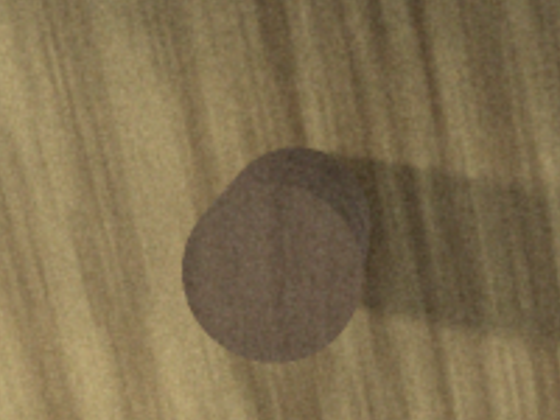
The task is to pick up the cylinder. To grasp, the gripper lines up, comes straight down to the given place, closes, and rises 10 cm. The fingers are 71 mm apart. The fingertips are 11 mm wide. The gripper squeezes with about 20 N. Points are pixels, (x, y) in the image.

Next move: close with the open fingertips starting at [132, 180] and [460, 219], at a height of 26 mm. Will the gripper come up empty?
No.
